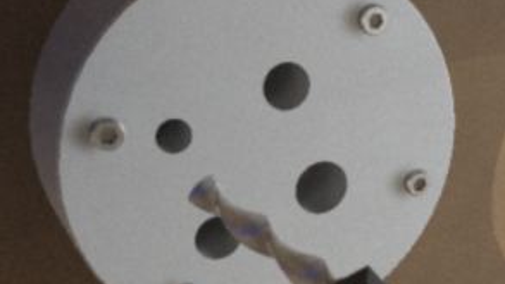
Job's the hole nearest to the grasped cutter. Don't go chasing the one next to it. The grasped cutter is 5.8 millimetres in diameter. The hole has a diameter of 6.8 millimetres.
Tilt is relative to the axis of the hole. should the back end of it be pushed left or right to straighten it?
left
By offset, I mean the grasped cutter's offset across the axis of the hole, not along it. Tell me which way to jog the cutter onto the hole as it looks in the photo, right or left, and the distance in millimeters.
Right, 3 millimeters
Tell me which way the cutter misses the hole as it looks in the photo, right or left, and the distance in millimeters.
Left, 3 millimeters
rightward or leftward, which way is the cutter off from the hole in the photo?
leftward
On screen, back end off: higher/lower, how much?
Lower, 7.8°
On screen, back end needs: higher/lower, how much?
Higher, 7.8°
